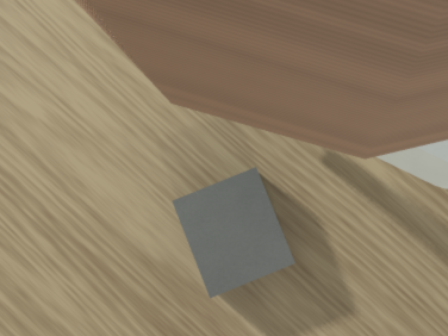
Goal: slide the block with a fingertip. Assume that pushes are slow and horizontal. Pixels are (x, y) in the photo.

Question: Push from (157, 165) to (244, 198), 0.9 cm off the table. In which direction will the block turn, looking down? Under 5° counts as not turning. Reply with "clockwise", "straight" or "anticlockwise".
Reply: clockwise
